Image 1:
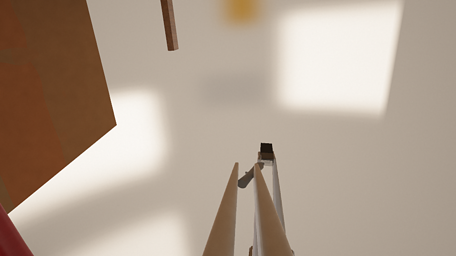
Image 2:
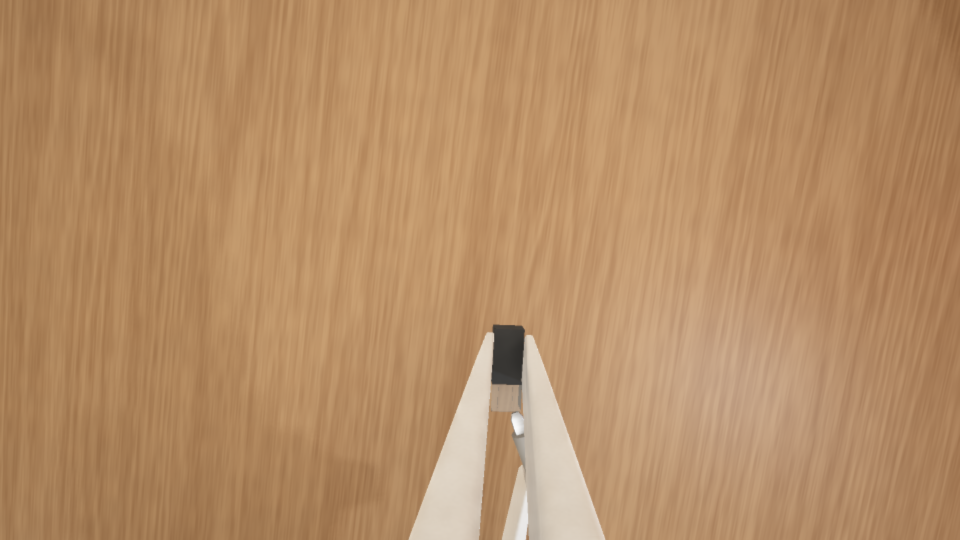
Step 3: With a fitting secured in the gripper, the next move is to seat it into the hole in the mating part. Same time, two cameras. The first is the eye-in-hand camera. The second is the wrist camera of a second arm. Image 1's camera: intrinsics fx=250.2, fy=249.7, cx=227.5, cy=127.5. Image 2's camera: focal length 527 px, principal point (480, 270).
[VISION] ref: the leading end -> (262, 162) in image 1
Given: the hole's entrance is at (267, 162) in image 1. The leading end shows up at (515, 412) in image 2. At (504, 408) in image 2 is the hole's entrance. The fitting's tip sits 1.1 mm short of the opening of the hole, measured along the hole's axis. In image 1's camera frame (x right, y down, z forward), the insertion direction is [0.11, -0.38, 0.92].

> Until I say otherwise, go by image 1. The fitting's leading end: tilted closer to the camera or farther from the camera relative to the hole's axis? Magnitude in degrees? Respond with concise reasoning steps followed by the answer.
Leading end at (262, 162)
30 mm back along its center line: (246, 178)
If it were straight, that would be at (263, 189)
The difference has a component of 8.8 px closer to the camera
At about 1.48 px/mm, that's 8.8 / 1.48 = 5.9 mm
Its rear end leans asin(5.9 / 30) = 11° that way, so its leading end points farther from the camera
Answer: Farther, 11°
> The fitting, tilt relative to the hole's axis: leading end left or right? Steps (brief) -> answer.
Leading end at (262, 162)
30 mm back along its center line: (246, 178)
If it were straight, that would be at (263, 189)
The difference has a component of 16.4 px left
At about 1.76 px/mm, that's 16.4 / 1.76 = 9.3 mm
Its rear end leans asin(9.3 / 30) = 18° that way, so its leading end points right
Answer: Right
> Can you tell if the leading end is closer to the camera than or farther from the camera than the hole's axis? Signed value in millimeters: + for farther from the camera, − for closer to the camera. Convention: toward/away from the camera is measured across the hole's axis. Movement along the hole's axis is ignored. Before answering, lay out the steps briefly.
Image 1: leading end at (262, 162), hole at (267, 162)
Image 2: leading end at (515, 412), hole at (504, 408)
Let g be the gap along the axis, d the offset away from image 1's camera, and s the offset to the right in image 1
s ≈ -3.1 mm
In image 1 it looks 0.1 mm out along the axis: 0.5 g + 0.86 d + 0.02 s = 0.1
In image 2 it looks 0.9 mm out along the axis: 0.94 g + 0.34 d = 0.9
Solving: g = 1.1 mm, d = -0.5 mm
Answer: -0.5
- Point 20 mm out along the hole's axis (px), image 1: (268, 179)
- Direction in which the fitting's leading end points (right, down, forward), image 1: [0.43, -0.19, 0.88]
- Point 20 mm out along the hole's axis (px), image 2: (501, 474)
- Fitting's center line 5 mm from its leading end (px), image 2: (519, 426)
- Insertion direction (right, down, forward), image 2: [0.04, -0.99, -0.09]
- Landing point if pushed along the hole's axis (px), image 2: (515, 408)
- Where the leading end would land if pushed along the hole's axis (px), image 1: (262, 161)
